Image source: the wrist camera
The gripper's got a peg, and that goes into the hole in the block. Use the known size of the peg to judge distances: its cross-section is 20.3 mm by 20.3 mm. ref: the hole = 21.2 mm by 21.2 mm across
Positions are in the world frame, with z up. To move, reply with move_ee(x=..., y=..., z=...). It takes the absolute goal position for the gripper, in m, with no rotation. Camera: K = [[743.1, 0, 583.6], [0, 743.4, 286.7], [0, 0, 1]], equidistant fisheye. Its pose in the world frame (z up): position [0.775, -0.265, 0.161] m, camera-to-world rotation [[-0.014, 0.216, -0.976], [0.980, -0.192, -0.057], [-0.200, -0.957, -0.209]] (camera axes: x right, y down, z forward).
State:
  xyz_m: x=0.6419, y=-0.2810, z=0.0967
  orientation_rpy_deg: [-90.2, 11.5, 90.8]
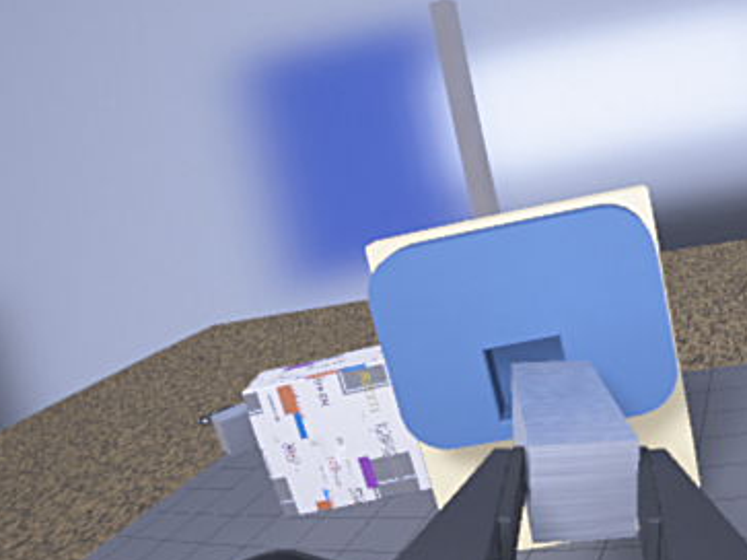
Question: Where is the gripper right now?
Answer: x=0.6419, y=-0.2810, z=0.0967
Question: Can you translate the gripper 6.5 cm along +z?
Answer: move_ee(x=0.6419, y=-0.2810, z=0.1617)
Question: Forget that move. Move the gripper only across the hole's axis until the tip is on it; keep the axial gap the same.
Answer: move_ee(x=0.6420, y=-0.2865, z=0.0999)
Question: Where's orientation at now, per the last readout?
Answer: [-90.2, 11.5, 90.8]
